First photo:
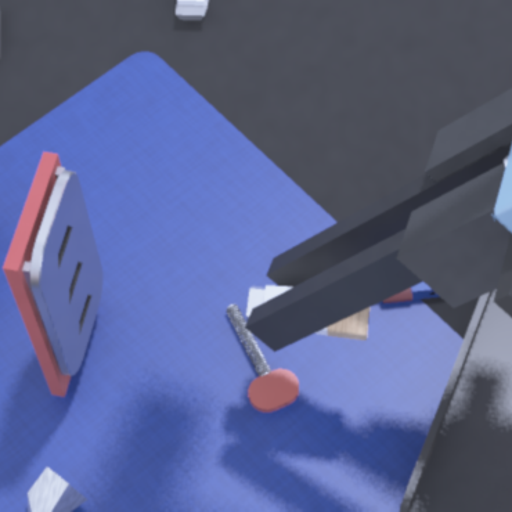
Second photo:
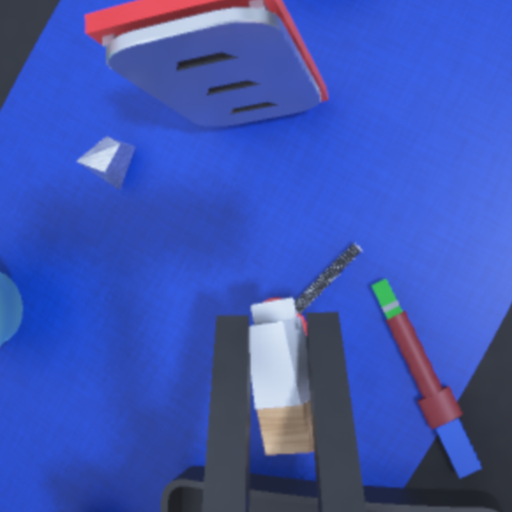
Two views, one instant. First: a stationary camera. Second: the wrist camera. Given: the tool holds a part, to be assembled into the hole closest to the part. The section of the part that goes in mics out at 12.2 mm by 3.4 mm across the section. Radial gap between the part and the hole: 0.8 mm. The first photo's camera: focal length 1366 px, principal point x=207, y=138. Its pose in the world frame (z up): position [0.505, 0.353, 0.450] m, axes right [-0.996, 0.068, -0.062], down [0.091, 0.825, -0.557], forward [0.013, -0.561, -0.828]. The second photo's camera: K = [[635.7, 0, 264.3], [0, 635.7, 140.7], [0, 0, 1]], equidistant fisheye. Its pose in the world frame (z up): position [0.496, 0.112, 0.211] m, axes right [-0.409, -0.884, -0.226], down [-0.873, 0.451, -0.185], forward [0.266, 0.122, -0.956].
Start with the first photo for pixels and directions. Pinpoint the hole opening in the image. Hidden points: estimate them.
x=74, y=279

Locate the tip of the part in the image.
x=248, y=303

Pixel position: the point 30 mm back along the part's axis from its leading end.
x=340, y=314

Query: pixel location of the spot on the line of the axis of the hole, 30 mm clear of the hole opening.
x=162, y=295

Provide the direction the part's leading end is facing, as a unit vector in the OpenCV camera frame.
[-0.98, -0.10, 0.15]

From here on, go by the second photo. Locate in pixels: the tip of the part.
x=269, y=301

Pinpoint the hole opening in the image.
x=230, y=87

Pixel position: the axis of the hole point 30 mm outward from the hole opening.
x=244, y=195

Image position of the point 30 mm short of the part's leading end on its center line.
x=291, y=414

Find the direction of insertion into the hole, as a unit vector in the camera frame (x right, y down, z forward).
[-0.13, -0.97, 0.22]

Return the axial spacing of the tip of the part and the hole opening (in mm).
58.3 mm

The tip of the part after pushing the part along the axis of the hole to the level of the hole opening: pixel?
x=240, y=85

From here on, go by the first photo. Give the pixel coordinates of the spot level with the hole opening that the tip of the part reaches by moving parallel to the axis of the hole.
x=77, y=272

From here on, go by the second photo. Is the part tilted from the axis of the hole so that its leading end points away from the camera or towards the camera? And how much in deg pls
away, 1°

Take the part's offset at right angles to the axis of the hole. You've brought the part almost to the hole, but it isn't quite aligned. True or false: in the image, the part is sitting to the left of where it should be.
False

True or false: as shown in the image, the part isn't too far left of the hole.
True

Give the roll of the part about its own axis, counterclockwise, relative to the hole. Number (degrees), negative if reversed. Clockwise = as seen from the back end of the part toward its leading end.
17

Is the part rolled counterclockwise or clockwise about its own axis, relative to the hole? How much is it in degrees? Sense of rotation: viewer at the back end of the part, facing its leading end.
counterclockwise, 17°

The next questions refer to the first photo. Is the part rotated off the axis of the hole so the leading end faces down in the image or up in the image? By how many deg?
down, 3°
